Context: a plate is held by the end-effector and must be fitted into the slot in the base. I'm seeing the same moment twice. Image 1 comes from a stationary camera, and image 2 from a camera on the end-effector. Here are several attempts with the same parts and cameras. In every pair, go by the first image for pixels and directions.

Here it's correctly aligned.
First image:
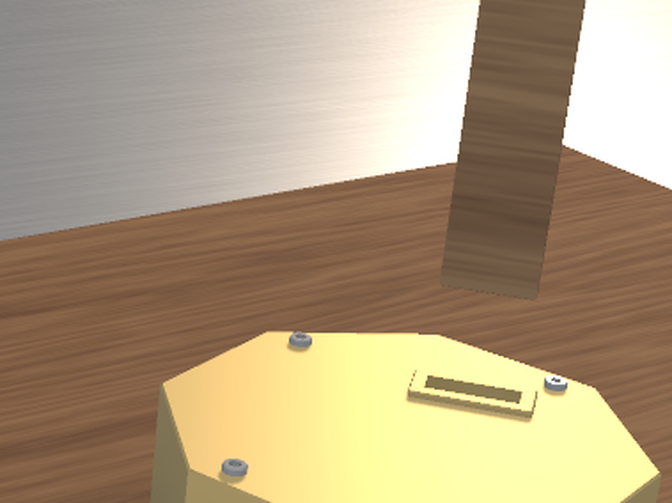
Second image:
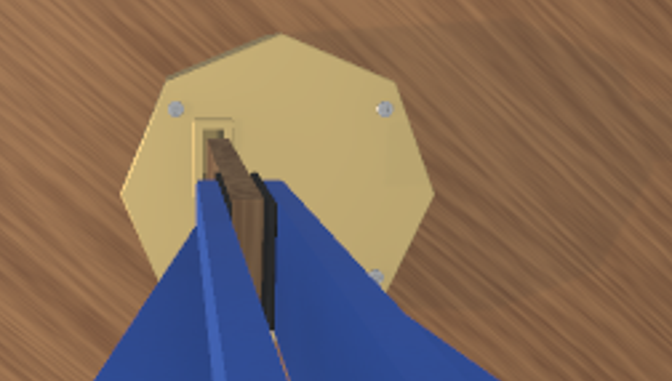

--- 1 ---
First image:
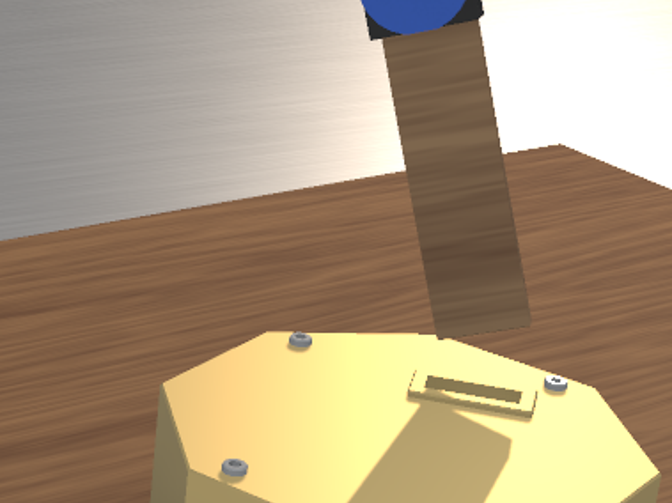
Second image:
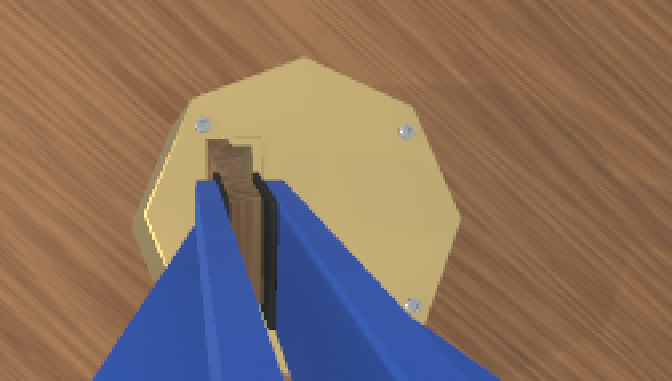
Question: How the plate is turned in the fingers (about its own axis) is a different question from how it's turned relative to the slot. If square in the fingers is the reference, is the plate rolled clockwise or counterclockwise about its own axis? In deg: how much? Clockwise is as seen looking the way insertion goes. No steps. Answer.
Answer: counterclockwise, 2 degrees

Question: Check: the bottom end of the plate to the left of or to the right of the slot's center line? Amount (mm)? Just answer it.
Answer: 0 mm

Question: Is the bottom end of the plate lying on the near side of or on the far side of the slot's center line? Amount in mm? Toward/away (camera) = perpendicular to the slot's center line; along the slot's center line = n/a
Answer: far side, 10 mm

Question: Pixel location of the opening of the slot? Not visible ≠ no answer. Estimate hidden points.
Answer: [473, 389]

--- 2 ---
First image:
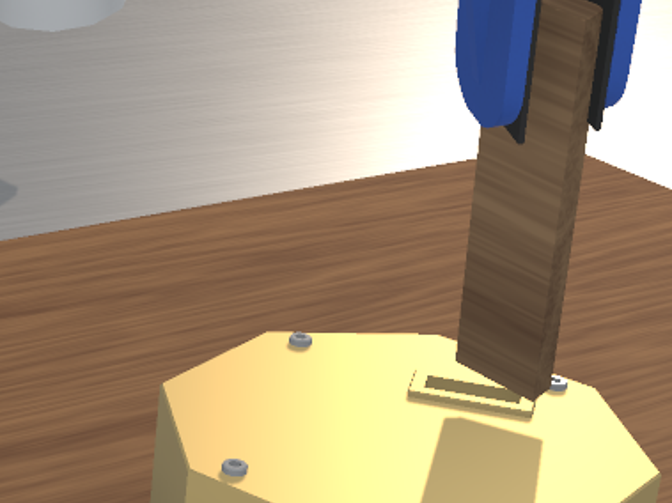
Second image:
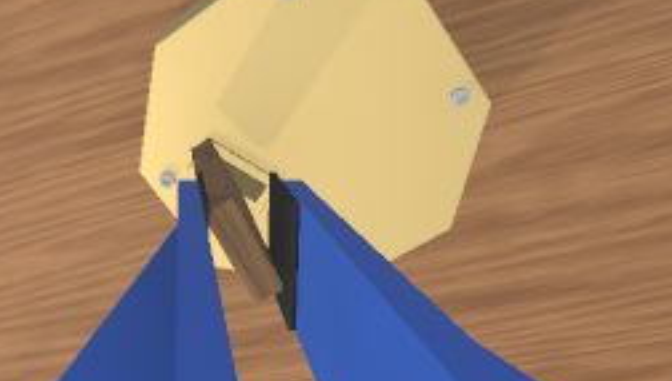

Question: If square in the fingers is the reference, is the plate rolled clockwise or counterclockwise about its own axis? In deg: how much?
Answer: counterclockwise, 30 degrees

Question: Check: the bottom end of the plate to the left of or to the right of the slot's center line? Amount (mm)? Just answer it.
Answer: right, 5 mm

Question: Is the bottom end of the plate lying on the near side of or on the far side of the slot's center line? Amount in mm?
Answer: near side, 1 mm

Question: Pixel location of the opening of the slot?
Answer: [473, 389]

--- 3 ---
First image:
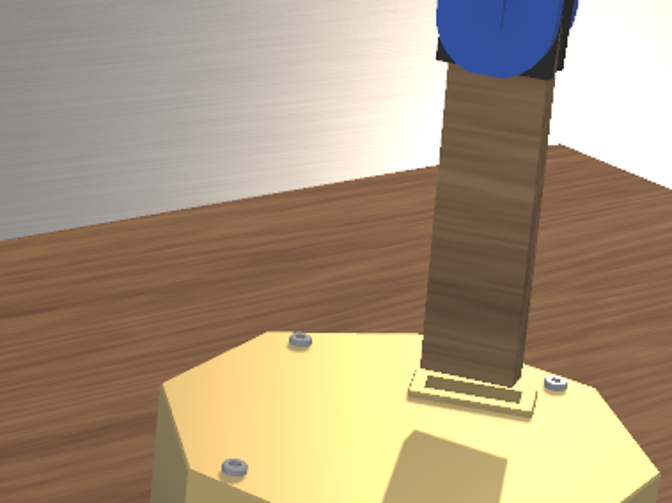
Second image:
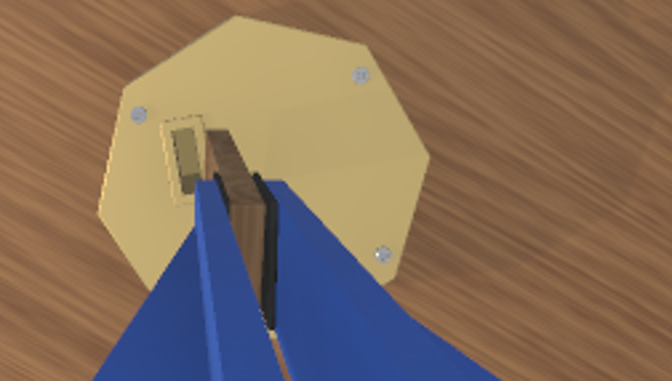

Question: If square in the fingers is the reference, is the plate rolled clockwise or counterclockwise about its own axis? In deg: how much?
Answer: clockwise, 1 degree

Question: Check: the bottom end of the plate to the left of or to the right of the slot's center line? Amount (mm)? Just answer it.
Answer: left, 1 mm

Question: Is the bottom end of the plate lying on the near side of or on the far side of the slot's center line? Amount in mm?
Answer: near side, 8 mm

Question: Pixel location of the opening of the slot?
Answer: [473, 389]
